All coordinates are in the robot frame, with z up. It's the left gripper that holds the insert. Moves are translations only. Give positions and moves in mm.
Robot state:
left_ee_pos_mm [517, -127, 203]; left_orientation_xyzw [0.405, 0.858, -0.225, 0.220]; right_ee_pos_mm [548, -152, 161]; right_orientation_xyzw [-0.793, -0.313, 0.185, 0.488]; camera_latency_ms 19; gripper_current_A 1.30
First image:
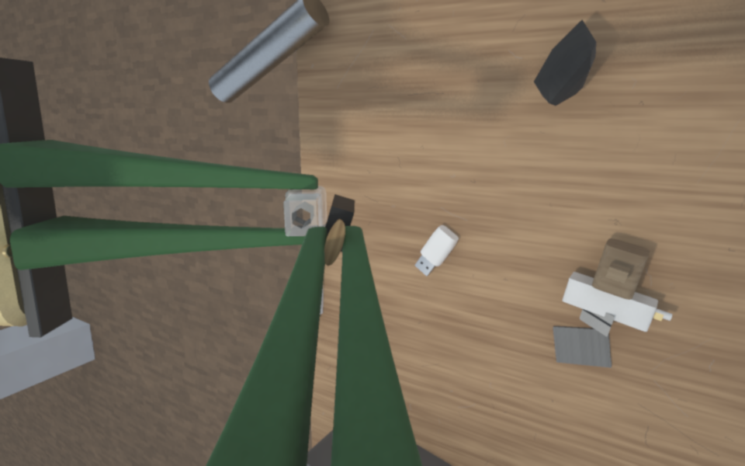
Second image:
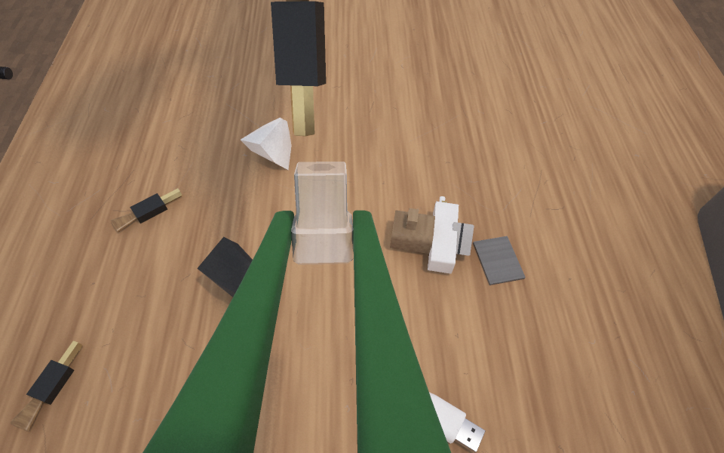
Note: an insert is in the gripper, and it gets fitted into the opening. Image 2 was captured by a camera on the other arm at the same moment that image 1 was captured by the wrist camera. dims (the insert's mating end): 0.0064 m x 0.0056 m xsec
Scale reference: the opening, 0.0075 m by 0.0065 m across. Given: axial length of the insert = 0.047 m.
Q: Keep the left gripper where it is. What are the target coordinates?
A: [517, -127, 203]
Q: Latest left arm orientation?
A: [0.405, 0.858, -0.225, 0.220]
